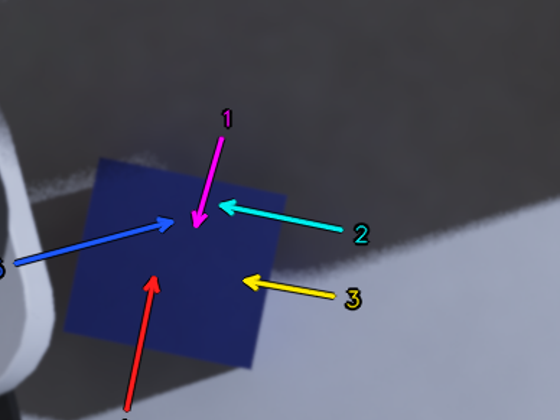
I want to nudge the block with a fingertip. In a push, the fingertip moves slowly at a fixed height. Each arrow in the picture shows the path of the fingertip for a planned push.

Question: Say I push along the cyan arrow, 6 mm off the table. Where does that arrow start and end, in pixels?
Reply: From [341, 229] to [221, 205]

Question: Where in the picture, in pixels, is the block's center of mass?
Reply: [179, 268]

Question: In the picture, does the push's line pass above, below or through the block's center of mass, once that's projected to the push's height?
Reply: Above it

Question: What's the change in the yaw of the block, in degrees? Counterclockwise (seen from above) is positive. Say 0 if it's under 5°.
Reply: 33
